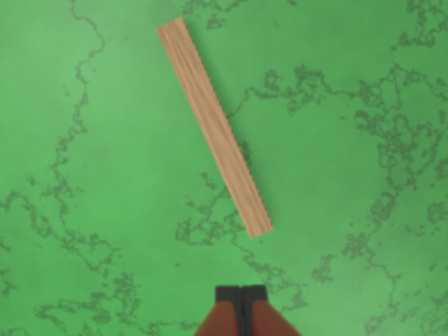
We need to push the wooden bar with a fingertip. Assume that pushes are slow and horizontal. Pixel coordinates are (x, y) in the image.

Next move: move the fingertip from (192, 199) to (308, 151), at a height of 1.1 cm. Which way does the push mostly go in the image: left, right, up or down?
right

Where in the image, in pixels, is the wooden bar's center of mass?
(218, 132)

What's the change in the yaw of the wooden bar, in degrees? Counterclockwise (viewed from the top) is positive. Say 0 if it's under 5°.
42
